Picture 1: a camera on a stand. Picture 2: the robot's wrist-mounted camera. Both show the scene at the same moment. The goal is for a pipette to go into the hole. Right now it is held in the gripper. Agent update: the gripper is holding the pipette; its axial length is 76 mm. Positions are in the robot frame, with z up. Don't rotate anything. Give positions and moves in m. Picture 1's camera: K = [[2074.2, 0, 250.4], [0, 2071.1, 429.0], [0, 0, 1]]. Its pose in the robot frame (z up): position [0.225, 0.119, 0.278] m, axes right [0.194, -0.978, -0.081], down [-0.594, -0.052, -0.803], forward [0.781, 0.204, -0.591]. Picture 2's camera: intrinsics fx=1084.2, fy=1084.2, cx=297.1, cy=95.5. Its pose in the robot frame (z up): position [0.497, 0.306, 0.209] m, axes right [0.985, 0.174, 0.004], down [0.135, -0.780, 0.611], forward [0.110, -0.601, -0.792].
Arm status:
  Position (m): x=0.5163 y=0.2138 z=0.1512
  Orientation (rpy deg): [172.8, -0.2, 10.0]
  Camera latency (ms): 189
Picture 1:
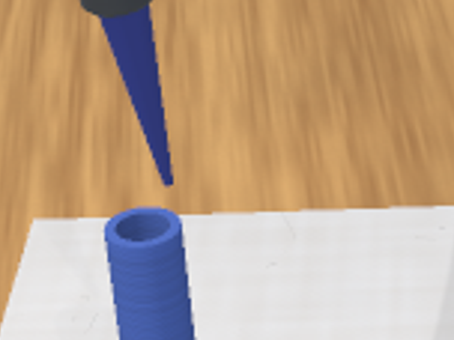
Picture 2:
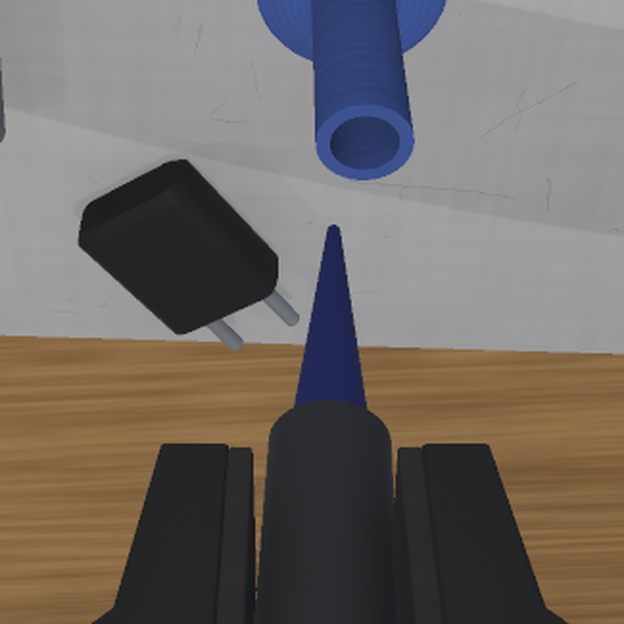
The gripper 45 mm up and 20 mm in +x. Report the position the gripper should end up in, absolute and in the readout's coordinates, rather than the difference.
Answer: x=0.5363 y=0.2138 z=0.1962
